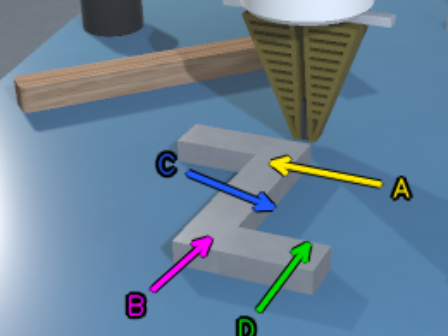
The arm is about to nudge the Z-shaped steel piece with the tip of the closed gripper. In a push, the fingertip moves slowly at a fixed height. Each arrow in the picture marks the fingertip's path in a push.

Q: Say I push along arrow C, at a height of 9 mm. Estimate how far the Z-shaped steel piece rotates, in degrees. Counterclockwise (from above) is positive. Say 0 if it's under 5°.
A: 0

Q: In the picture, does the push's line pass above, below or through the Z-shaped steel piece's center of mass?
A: Through it

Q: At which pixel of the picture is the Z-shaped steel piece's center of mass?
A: (247, 199)

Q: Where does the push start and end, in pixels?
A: From (189, 173) to (271, 206)
